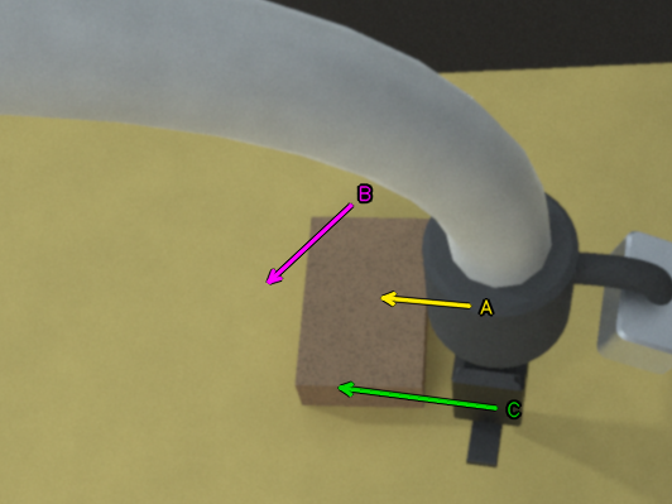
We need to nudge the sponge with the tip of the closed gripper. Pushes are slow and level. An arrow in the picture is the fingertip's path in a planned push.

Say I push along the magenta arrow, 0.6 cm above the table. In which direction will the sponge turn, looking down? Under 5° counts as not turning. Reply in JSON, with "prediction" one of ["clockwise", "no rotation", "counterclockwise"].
{"prediction": "counterclockwise"}
